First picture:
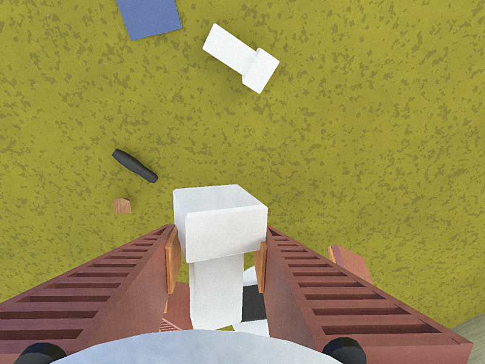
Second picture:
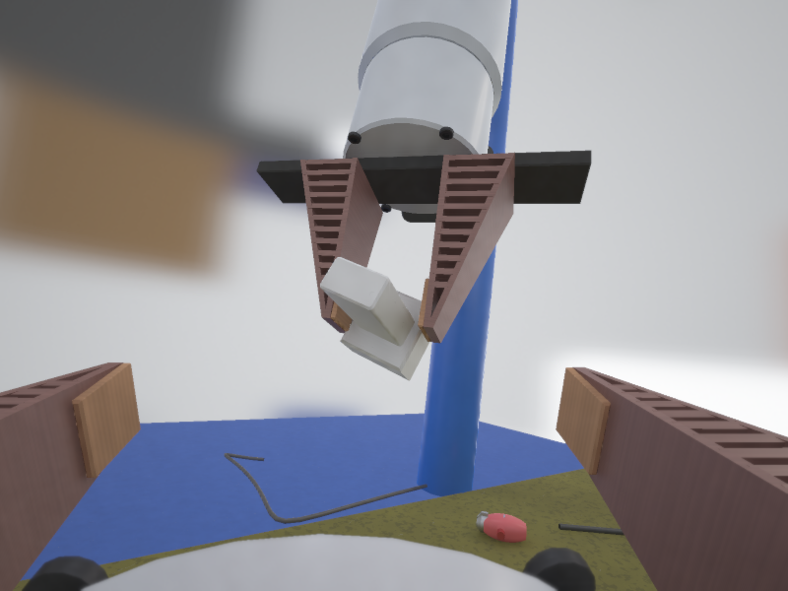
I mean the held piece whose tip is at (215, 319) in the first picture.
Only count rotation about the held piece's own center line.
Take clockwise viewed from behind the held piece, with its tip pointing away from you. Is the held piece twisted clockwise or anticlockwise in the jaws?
Anticlockwise
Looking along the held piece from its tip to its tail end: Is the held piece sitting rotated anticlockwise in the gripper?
No
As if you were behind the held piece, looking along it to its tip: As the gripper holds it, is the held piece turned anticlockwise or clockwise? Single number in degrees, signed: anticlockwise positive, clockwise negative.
19
